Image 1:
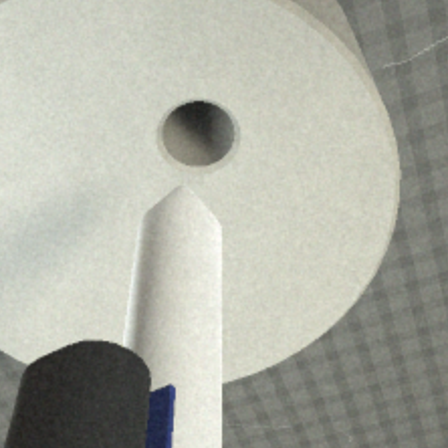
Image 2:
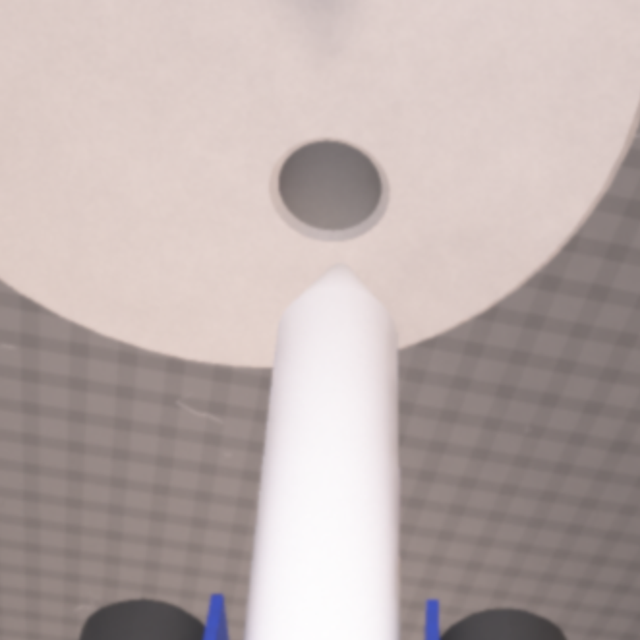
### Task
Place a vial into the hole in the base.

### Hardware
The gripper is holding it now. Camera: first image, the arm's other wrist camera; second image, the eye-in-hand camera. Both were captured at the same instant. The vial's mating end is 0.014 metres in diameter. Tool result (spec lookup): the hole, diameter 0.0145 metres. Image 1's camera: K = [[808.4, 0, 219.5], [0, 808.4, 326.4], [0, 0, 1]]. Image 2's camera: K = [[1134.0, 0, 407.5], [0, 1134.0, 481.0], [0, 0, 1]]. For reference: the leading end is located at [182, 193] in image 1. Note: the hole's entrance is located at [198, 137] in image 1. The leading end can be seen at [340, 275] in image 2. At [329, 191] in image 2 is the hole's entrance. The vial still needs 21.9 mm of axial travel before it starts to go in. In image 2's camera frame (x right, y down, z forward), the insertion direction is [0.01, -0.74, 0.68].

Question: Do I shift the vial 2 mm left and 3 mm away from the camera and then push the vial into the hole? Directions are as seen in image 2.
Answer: Not yet. Tilt the vial's back end 3° away from the camera, pivoting on its leading end. Then make that move, and guide it straight in.
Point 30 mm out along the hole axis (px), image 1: [203, 224]
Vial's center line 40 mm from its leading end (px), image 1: [172, 350]
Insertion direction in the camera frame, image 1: [-0.05, -0.67, 0.74]
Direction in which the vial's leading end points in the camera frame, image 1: [0.00, -0.67, 0.74]
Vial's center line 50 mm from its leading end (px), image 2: [325, 584]
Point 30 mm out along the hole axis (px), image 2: [315, 331]
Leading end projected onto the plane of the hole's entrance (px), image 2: [348, 177]
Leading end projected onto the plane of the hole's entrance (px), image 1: [181, 133]
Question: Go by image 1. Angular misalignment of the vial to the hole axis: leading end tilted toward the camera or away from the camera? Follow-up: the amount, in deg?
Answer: 0°
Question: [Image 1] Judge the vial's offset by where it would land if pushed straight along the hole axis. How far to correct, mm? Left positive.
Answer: -3 mm
